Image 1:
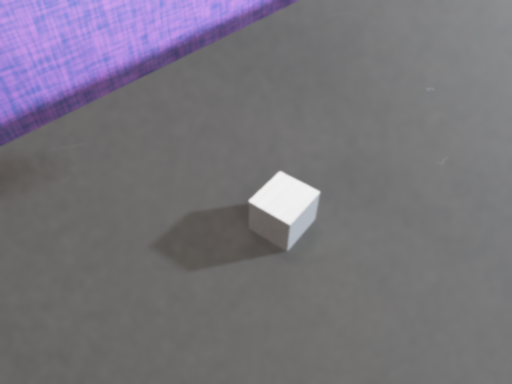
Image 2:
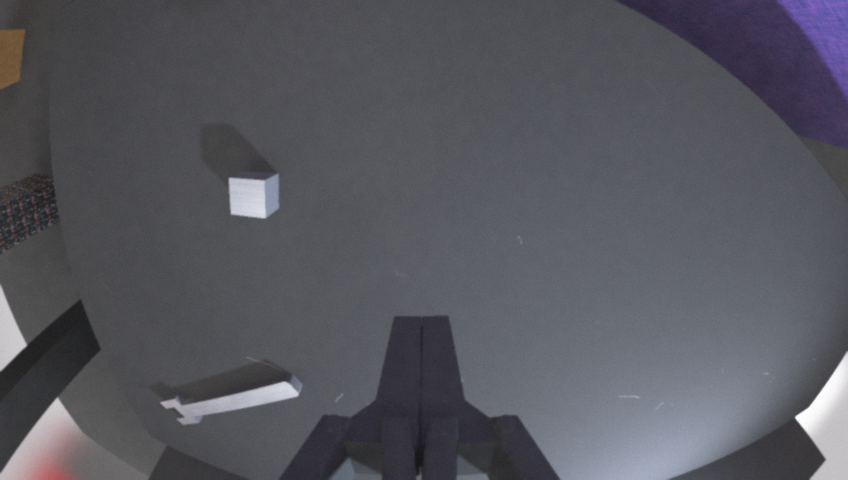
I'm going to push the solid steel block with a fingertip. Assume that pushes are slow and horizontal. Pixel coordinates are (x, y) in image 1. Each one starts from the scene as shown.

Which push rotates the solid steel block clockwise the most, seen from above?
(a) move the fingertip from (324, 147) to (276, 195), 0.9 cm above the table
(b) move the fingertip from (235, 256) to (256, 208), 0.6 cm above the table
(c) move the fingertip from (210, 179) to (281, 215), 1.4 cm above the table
(b)

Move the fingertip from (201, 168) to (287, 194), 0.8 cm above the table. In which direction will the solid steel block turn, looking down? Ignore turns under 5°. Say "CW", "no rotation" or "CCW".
CW
